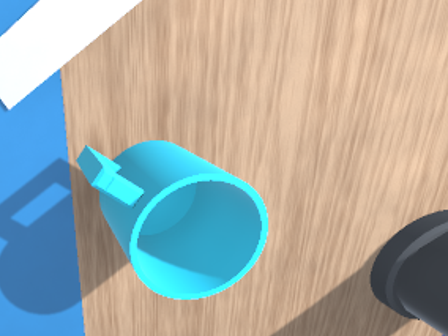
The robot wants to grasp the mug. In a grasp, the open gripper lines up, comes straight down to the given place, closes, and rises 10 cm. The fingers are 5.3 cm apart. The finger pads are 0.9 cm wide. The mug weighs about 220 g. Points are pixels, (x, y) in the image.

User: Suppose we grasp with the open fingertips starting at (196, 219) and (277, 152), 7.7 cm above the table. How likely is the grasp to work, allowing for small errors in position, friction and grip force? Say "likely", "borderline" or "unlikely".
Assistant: likely
